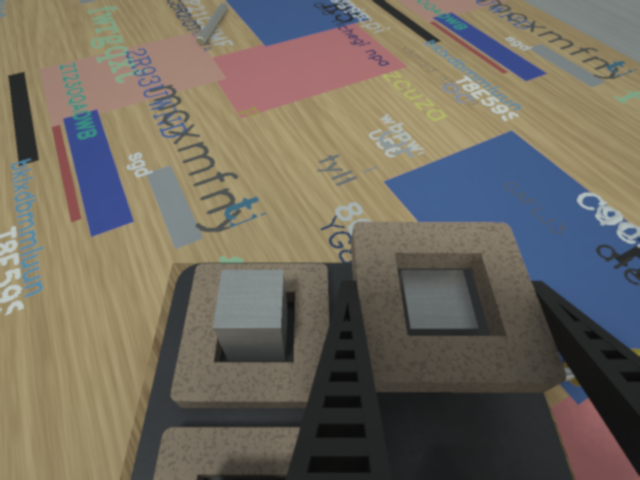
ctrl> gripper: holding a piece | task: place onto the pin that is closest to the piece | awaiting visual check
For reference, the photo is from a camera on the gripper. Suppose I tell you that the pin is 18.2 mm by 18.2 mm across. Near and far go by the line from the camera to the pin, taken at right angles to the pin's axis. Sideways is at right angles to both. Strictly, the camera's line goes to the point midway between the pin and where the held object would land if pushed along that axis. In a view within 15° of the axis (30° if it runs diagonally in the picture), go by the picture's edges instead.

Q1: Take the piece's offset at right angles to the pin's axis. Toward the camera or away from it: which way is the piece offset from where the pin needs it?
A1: Toward
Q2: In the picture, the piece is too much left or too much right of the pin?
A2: Too much right
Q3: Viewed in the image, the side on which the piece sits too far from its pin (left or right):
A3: Right
